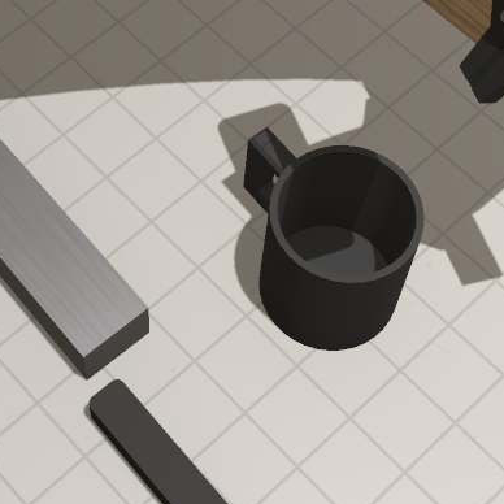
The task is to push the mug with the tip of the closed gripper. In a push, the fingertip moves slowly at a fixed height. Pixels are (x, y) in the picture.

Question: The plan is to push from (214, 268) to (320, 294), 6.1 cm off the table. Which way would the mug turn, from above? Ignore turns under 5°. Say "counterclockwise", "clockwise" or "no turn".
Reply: counterclockwise
